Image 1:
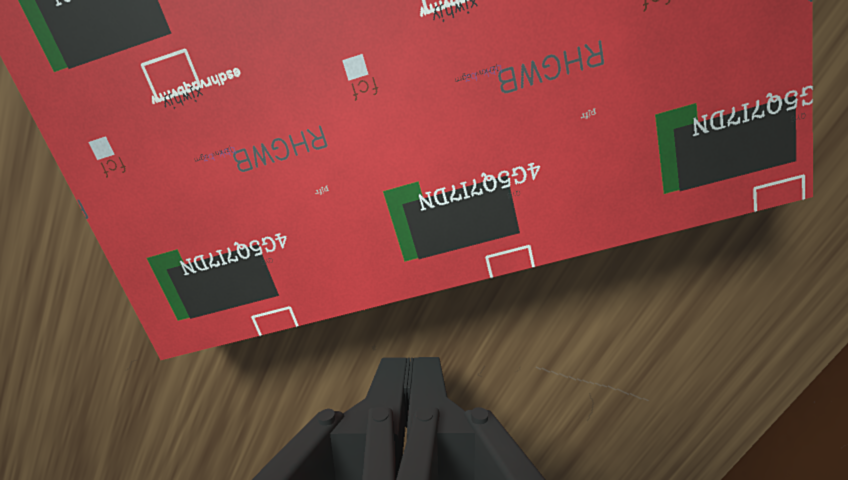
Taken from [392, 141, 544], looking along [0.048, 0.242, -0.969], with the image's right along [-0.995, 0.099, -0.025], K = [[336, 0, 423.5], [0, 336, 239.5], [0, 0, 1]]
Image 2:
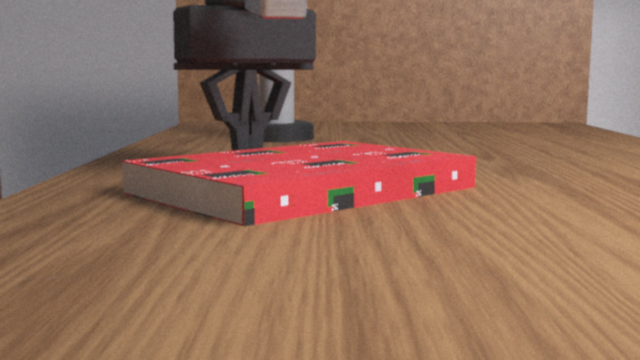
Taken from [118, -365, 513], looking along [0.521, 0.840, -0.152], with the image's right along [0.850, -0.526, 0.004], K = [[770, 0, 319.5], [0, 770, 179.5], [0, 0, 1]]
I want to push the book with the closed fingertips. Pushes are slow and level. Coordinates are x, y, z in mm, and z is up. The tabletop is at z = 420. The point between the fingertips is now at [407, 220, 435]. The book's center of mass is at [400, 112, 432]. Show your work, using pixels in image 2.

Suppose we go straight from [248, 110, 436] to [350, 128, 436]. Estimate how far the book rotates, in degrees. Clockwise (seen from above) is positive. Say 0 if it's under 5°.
Center of mass: [304, 174]
Path: [95, 186] to [232, 171]
Looking along the push, its line passes 25 mm left of the center of mass.
Pushing on the left turns it clockwise.
Answer: 10
